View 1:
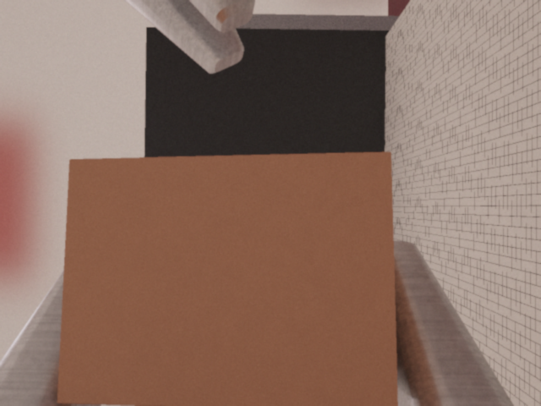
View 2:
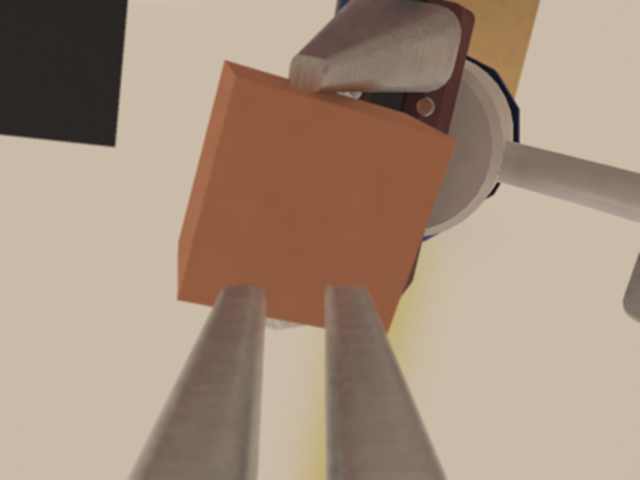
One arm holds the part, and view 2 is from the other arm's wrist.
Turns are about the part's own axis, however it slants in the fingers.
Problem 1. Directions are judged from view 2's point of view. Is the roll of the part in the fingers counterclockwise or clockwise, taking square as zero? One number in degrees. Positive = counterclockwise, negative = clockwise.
-7
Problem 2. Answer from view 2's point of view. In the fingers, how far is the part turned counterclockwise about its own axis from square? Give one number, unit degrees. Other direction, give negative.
-7
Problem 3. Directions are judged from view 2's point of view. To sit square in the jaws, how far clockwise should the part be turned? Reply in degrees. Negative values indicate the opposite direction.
-7
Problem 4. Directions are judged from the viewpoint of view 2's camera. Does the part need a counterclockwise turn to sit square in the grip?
Yes
